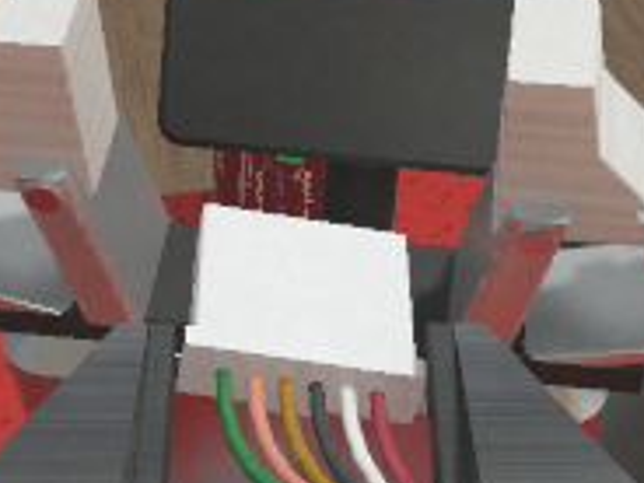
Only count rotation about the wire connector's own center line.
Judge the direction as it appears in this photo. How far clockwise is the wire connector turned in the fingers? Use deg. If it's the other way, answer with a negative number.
11

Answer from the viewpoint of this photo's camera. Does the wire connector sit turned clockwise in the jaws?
Yes
